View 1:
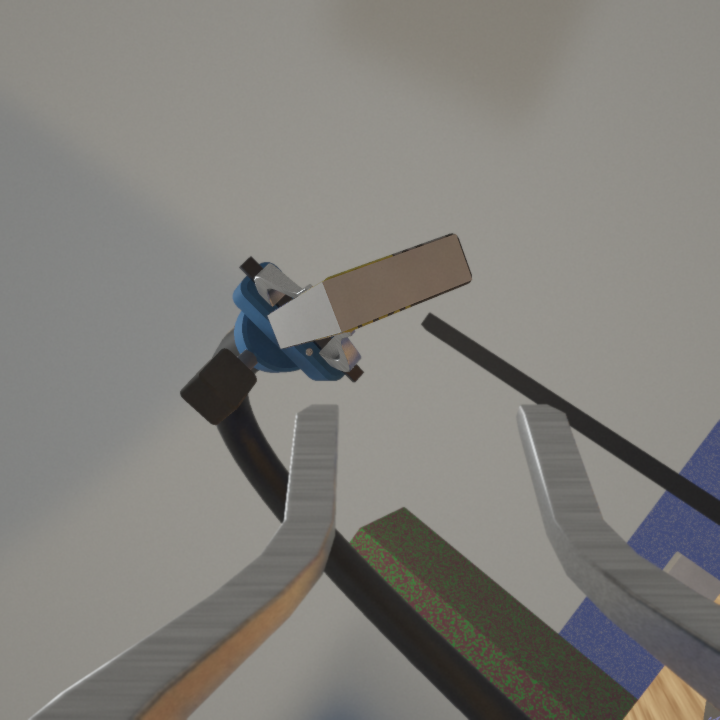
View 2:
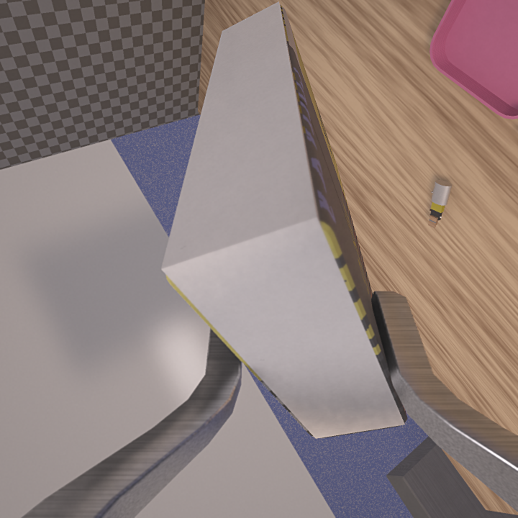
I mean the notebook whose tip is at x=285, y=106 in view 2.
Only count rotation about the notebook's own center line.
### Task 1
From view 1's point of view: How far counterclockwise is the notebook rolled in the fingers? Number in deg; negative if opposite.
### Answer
-24
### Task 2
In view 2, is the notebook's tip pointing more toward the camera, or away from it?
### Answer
away
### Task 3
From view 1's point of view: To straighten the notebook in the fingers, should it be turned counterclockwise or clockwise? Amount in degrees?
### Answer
counterclockwise, 24 deg
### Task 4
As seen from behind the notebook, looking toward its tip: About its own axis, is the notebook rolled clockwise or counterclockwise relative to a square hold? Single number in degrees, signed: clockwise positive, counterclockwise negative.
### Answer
-24
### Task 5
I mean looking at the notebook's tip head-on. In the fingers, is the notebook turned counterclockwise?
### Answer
no
